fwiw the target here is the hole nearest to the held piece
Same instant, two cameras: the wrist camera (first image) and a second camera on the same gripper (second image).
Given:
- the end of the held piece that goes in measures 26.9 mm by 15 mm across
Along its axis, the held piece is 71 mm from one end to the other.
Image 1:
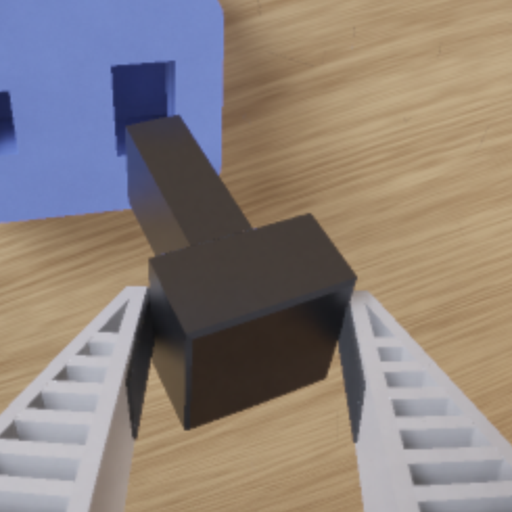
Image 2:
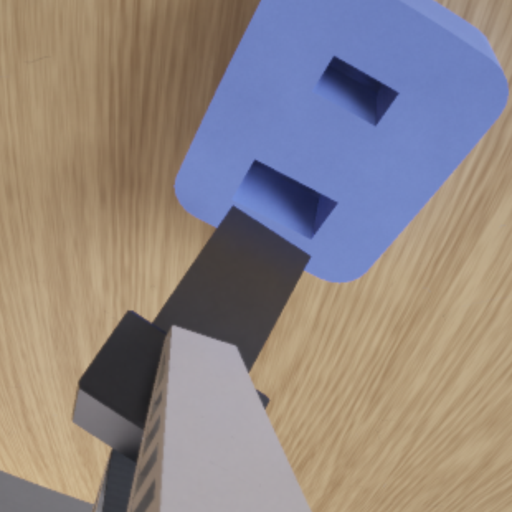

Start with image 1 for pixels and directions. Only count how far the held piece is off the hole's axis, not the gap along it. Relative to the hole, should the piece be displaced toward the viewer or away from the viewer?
Toward the viewer
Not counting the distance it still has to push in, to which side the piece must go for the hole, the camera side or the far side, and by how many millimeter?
To the camera side, 2.7 mm.
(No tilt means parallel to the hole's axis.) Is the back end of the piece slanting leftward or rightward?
It slants rightward.
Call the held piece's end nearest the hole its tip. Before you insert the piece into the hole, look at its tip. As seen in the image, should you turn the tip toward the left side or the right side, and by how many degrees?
The right side, 12.0 degrees
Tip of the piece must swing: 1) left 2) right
2
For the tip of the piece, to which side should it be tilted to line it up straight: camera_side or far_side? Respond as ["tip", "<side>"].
["tip", "far_side"]
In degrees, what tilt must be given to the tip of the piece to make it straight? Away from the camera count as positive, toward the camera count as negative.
+11.0°
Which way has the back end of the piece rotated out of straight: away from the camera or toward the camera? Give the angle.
Away from the camera, 11.0°
